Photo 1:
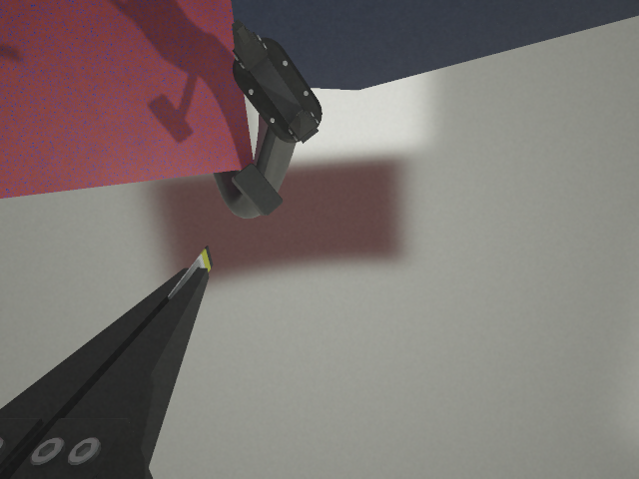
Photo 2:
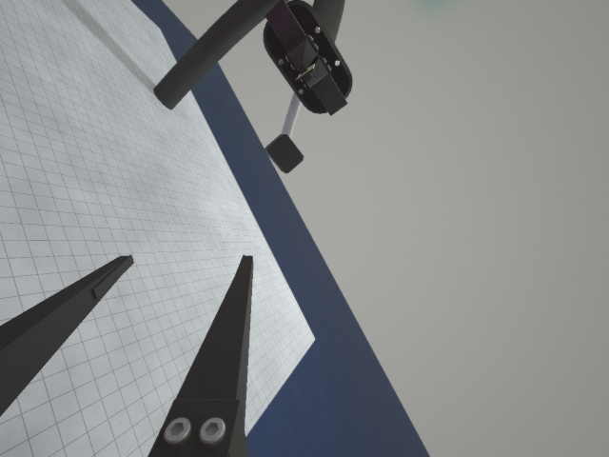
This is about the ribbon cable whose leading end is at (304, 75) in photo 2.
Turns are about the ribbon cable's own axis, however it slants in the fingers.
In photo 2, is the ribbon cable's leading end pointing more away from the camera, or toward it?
Toward

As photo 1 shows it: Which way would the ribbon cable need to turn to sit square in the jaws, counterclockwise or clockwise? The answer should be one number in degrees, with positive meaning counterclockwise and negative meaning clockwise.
-4

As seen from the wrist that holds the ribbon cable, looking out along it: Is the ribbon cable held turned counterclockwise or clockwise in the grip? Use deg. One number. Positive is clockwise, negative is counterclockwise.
-4

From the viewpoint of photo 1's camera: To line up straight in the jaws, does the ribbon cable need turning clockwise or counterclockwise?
Clockwise
